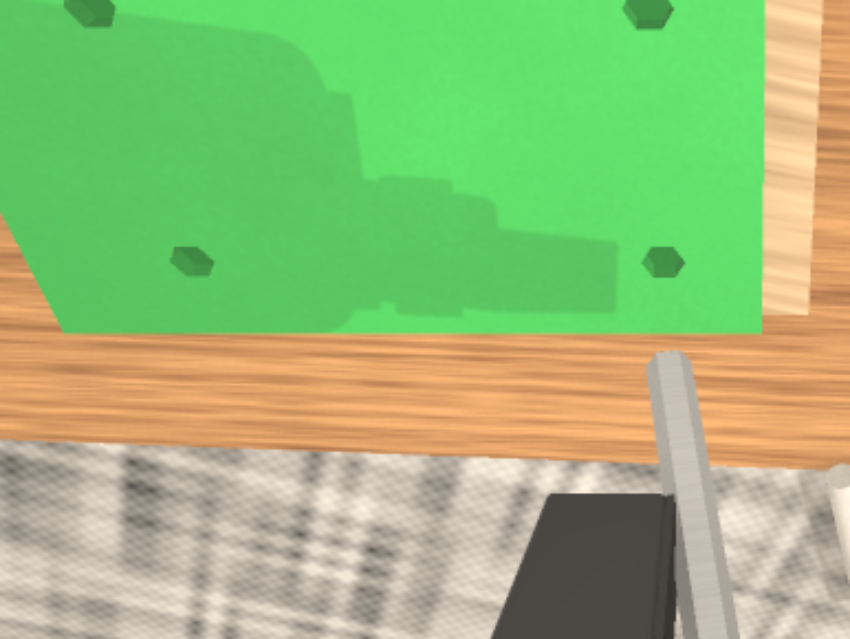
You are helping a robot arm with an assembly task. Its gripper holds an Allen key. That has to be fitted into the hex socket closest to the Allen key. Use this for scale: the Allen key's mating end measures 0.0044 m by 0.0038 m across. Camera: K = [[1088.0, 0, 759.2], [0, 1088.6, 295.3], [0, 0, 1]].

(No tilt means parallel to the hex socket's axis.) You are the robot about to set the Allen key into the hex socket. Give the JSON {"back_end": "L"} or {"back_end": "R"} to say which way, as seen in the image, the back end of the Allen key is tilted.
{"back_end": "R"}

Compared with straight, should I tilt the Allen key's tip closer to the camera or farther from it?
Farther from the camera.

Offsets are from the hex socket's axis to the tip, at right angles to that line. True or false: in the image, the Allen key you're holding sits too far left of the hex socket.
False

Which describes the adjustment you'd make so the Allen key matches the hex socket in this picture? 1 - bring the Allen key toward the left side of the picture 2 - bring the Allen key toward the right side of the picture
1

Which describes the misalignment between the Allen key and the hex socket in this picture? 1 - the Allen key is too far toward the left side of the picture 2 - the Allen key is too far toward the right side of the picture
2
